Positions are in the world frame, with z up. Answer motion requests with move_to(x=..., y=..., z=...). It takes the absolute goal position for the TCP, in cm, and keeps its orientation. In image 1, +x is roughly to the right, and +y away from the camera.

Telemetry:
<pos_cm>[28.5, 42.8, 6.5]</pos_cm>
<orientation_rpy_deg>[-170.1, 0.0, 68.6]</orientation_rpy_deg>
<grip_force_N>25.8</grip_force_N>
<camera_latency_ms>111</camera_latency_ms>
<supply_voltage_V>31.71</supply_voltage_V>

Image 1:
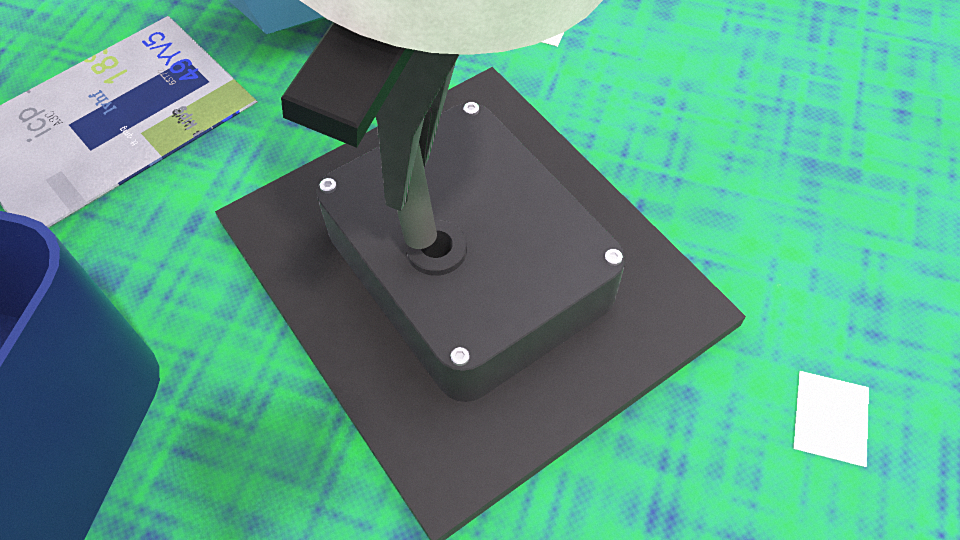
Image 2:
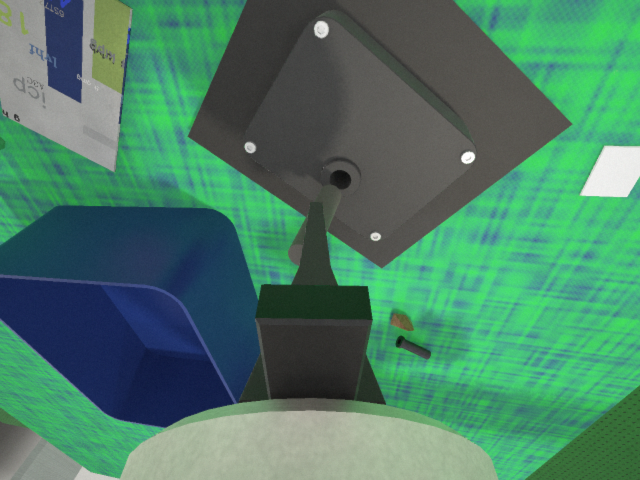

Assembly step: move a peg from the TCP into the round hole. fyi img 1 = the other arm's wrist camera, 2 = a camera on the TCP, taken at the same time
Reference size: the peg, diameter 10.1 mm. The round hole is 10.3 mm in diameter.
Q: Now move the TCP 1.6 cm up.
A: move_to(x=28.5, y=42.8, z=8.1)

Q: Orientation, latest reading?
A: [-170.1, 0.0, 68.6]
